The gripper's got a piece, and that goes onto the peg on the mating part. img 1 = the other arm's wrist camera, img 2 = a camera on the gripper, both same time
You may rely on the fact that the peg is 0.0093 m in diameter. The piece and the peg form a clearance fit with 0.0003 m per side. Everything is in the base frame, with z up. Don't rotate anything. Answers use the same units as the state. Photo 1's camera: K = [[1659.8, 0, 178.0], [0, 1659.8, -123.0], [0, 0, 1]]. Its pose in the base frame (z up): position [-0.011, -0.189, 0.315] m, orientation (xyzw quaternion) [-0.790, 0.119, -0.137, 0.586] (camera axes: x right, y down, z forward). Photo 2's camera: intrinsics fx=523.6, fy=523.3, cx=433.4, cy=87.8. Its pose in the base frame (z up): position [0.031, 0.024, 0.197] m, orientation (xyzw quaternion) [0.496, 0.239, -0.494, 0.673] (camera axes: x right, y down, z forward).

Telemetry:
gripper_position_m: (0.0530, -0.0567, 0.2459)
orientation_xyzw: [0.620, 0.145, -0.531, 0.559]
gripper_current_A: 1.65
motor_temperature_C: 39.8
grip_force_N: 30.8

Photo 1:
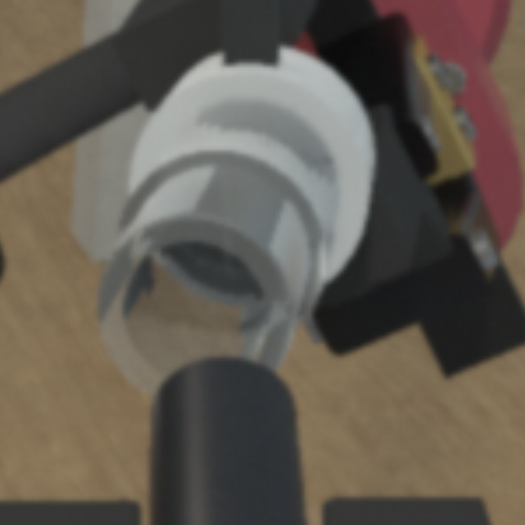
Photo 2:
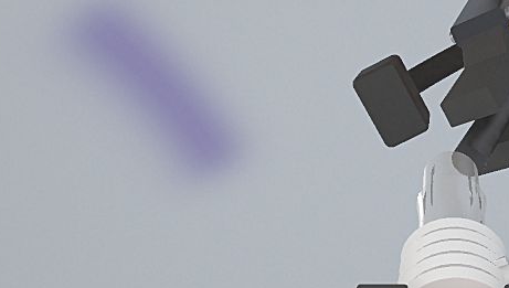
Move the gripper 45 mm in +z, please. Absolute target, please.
(0.0530, -0.0567, 0.2909)
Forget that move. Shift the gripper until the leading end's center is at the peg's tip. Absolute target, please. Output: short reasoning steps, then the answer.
Now at (0.0530, -0.0567, 0.2459)
Move by (-0.0013, -0.0091, -0.0018)
x: 0.0530 - 0.0013 = 0.0517
y: -0.0567 - 0.0091 = -0.0658
z: 0.2459 - 0.0018 = 0.2441
Answer: (0.0517, -0.0658, 0.2441)
